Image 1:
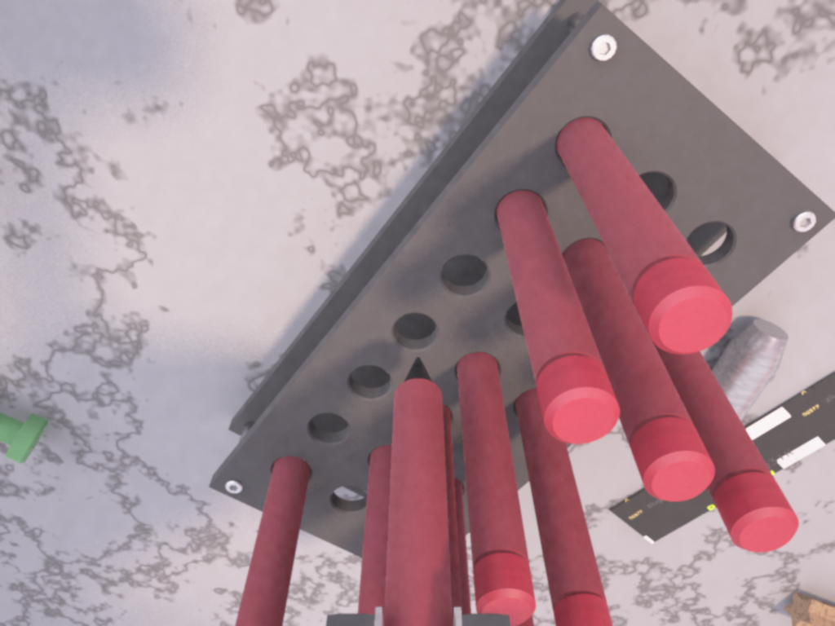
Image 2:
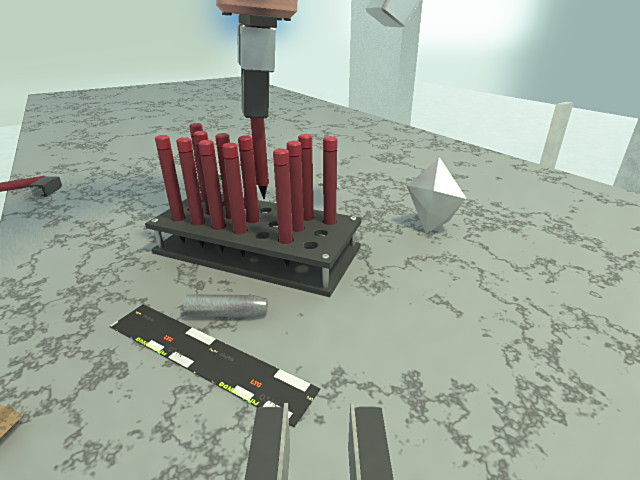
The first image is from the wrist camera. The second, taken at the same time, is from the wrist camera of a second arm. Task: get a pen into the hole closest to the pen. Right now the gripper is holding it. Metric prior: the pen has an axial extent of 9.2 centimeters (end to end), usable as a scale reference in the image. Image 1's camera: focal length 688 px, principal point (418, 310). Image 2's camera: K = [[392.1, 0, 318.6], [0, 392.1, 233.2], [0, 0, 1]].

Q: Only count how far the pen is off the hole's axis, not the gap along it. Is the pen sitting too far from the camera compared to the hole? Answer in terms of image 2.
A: No

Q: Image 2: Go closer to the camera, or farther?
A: Farther.
